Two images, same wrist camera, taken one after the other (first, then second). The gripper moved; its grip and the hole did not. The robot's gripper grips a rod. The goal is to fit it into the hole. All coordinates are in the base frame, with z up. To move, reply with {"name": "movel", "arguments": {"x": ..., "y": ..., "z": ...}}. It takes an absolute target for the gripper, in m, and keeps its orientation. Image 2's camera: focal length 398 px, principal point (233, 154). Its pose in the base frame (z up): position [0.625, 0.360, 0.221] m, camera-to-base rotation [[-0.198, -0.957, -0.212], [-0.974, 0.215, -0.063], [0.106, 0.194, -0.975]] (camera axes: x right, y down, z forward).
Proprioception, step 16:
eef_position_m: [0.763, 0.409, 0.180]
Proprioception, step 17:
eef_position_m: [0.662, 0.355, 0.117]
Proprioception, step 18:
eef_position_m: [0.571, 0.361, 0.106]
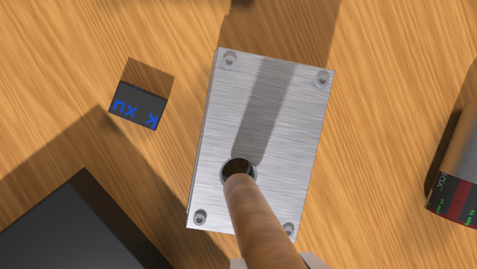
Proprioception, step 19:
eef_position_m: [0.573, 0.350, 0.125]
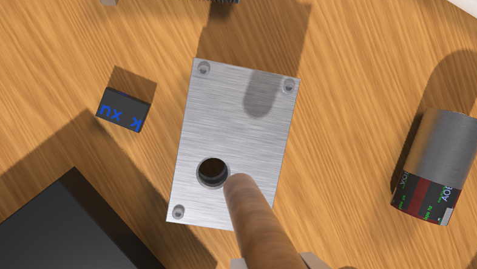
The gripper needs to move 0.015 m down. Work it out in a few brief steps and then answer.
Now at [0.573, 0.350, 0.125]
Move by [0.000, 0.000, -0.015]
x: 0.573 + 0.000 = 0.573
y: 0.350 + 0.000 = 0.350
z: 0.125 - 0.015 = 0.110
So: {"name": "movel", "arguments": {"x": 0.573, "y": 0.350, "z": 0.110}}
